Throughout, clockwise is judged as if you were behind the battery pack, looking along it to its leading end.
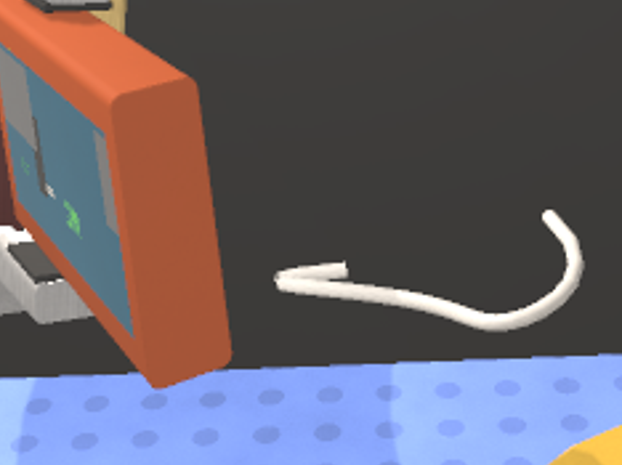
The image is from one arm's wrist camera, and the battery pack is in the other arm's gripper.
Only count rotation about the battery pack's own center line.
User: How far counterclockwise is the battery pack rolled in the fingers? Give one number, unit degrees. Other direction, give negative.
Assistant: -10
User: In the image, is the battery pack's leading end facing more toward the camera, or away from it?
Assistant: toward
